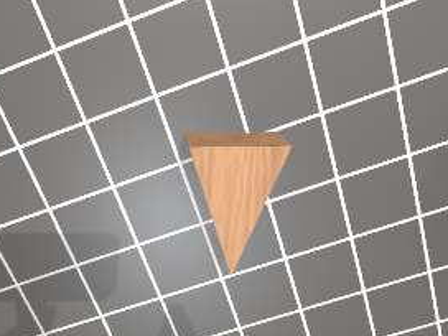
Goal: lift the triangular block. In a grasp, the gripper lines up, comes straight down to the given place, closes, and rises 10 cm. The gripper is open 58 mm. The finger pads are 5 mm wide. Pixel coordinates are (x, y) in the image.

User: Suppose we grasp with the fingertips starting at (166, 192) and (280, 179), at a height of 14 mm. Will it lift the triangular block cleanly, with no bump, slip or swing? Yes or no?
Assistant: Yes
